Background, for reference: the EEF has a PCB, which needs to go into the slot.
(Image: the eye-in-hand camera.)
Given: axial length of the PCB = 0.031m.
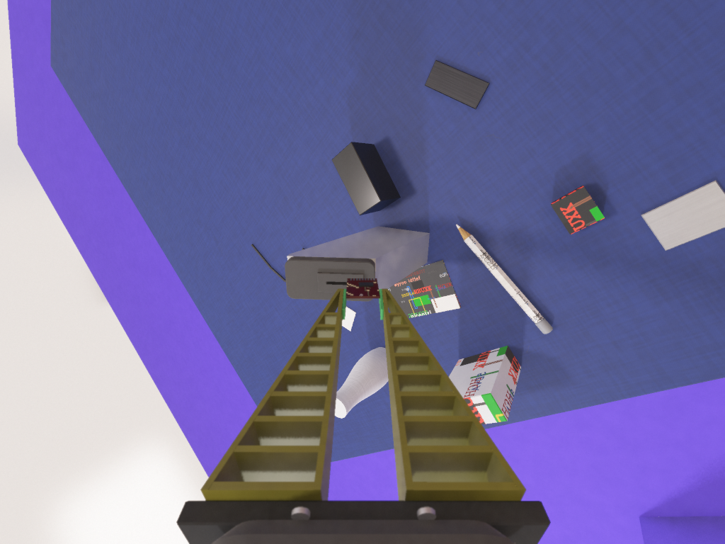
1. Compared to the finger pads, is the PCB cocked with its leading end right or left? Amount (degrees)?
Left, 1°
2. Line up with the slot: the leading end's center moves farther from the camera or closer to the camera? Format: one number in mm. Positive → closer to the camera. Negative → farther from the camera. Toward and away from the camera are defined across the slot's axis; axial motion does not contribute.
-11
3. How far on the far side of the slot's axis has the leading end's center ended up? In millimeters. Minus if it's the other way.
-11
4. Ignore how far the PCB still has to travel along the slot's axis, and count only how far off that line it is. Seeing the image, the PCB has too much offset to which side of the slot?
The right
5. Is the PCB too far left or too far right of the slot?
right
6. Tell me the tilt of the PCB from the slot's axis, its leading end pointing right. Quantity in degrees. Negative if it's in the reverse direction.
-5
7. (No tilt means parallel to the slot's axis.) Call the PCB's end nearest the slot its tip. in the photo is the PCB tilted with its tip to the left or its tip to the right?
left
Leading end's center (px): (362, 279)
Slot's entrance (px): (340, 283)
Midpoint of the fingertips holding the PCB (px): (362, 293)
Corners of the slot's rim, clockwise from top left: (326, 281), (354, 282), (354, 285), (326, 284)
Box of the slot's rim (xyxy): [326, 281, 354, 285]
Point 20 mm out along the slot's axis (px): (336, 294)
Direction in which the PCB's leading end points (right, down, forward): [-0.02, -0.34, 0.94]
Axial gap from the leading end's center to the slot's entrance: 10 mm
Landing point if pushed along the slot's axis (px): (362, 274)
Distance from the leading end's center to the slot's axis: 18 mm
